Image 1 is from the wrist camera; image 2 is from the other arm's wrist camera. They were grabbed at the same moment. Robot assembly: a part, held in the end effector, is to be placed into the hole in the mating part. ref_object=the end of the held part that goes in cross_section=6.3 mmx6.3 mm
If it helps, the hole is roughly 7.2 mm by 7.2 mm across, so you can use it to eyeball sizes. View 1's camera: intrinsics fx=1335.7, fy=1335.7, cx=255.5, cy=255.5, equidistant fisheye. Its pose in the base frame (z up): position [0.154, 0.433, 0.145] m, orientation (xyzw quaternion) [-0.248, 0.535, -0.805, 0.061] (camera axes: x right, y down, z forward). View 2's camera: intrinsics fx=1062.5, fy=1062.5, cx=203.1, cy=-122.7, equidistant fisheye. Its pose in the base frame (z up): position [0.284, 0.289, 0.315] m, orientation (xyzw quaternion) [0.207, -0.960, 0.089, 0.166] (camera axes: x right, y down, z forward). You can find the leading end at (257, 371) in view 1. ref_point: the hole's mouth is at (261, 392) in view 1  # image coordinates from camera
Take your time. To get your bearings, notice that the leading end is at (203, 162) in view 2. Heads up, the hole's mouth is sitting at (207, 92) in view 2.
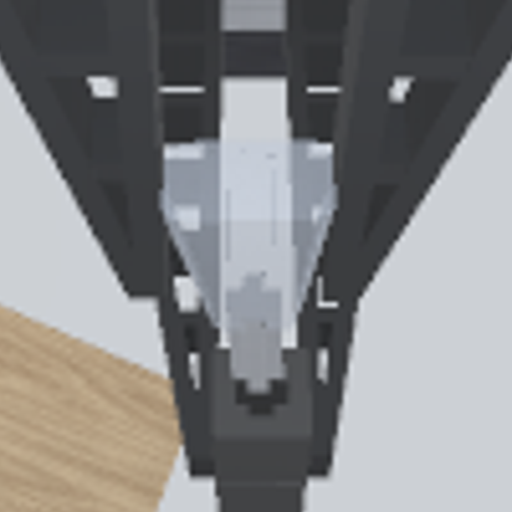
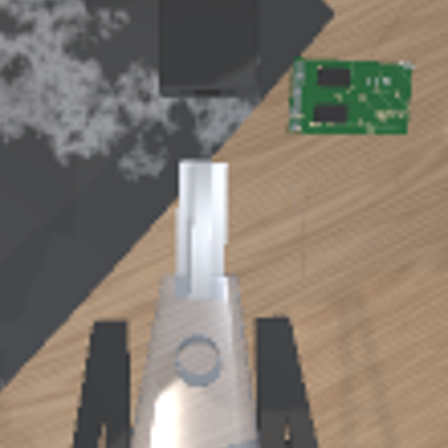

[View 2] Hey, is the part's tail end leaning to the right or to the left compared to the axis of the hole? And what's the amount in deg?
Left, 2°
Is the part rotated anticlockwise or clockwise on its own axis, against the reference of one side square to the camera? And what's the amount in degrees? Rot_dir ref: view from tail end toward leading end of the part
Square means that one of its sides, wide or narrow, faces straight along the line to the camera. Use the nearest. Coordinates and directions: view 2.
Hard to tell from this view: probably between 13° clockwise and 28° anticlockwise. A closer look or another angle would help.
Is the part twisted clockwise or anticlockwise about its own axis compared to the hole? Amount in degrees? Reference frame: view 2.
Can't tell exactly from this view: probably between 8° clockwise and 20° anticlockwise. A closer look or another angle would help.
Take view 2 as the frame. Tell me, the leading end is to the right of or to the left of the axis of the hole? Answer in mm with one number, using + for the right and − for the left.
-1
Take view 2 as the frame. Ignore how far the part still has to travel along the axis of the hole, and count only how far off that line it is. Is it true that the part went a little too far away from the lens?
Yes
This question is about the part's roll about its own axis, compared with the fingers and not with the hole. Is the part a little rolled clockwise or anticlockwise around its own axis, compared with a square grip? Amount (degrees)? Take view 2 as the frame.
Hard to tell from this view: probably between 13° clockwise and 15° anticlockwise. I'd look again from closer, or from another side.
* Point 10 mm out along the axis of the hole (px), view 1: (262, 359)
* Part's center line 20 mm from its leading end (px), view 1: (253, 289)
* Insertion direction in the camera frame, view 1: [0.00, 0.51, 0.86]
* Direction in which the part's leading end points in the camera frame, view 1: [0.03, 0.53, 0.85]
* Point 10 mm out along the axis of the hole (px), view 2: (207, 166)
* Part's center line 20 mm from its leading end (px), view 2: (198, 310)
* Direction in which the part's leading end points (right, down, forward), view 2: [0.03, -0.94, 0.33]
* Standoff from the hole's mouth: 9 mm
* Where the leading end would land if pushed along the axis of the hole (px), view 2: (203, 93)
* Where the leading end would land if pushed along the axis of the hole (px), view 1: (257, 402)
